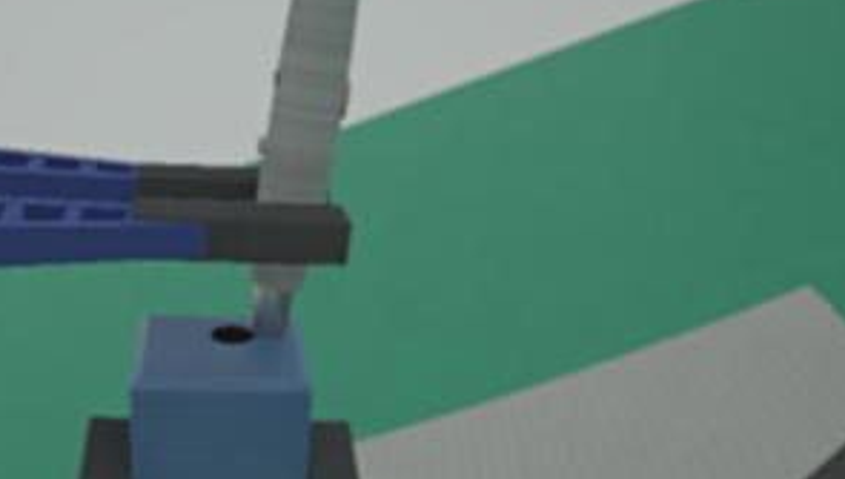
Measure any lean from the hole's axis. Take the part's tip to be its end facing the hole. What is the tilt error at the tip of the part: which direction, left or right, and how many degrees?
Left, 7°
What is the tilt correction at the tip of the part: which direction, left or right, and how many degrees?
Right, 7°
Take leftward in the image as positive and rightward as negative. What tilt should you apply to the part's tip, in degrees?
-7°
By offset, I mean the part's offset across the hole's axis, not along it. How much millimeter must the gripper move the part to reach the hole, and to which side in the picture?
6 mm to the left
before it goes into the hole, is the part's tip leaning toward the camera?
yes
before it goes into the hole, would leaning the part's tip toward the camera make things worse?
yes
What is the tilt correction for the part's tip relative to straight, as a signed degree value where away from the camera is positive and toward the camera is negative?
+3°
